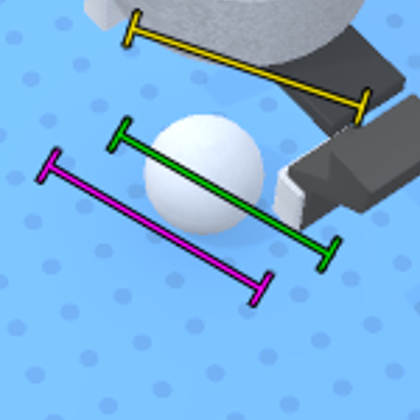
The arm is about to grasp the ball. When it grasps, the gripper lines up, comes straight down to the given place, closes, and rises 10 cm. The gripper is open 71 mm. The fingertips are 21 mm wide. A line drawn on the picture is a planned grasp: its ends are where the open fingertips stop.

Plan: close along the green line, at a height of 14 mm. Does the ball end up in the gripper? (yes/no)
yes
